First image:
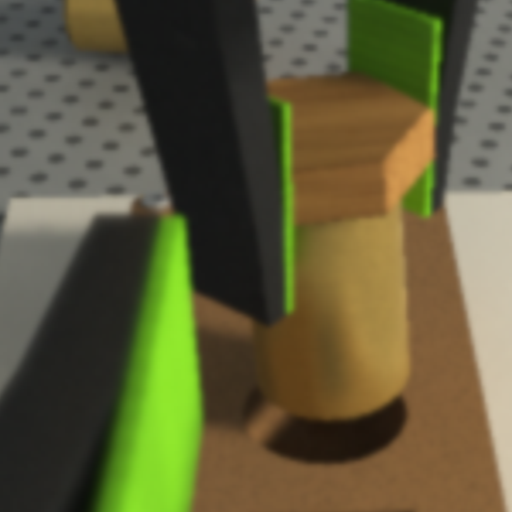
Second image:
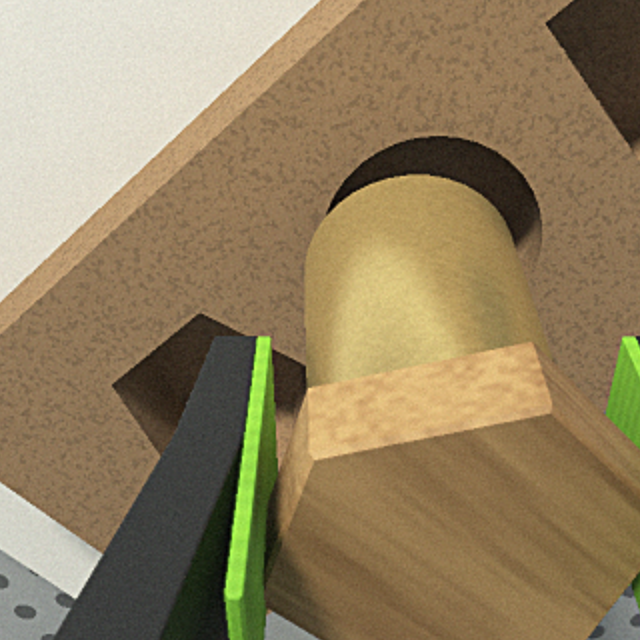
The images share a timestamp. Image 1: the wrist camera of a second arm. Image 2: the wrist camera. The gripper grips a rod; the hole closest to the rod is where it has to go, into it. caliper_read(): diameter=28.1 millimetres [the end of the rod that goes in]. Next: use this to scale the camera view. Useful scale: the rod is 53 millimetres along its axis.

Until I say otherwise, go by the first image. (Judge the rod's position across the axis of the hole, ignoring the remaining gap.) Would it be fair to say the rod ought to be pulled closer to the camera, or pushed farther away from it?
pulled
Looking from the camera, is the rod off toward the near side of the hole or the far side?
Far side
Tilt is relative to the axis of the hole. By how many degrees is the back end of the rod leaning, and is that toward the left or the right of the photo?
5°, toward the left.
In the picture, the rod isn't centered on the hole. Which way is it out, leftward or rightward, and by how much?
Rightward, 2 mm
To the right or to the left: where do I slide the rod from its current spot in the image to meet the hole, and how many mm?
To the left, 2 mm
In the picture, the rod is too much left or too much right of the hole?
Too much right
